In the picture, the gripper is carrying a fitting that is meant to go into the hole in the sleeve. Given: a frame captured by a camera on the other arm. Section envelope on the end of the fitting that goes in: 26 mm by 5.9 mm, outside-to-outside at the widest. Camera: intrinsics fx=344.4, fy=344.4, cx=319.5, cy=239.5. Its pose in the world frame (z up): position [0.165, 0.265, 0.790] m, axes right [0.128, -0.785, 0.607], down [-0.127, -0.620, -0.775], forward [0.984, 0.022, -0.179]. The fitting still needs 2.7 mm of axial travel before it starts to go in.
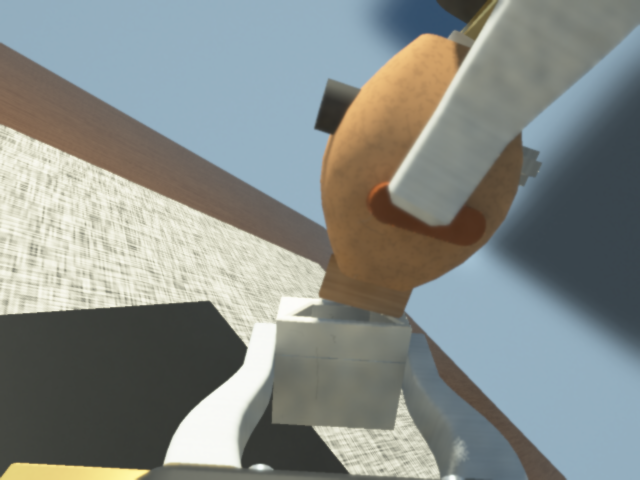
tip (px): (358, 303)
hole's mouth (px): (343, 310)
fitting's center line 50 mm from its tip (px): (418, 137)
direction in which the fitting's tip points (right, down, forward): [-0.29, 0.92, 0.25]
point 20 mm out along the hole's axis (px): (349, 248)
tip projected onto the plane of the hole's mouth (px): (357, 312)
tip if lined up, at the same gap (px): (343, 302)

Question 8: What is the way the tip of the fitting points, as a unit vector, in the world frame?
[0.09, -0.34, -0.94]

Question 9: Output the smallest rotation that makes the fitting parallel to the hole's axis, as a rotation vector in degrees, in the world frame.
[-12, -4, 0]

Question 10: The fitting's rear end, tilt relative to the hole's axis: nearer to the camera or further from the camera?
further

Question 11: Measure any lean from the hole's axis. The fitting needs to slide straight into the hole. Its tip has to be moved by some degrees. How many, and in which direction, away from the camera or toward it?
4 degrees, away from the camera.

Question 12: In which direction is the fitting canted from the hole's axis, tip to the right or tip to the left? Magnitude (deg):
left, 12°

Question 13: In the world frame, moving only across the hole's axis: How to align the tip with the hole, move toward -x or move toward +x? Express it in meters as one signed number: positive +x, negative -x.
-0.0006

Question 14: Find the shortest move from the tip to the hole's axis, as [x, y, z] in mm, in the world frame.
[-0.6, 3.6, -2.3]

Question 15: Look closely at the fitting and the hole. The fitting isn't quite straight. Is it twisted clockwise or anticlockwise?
anticlockwise

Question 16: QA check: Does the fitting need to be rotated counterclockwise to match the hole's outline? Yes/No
No
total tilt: 13°
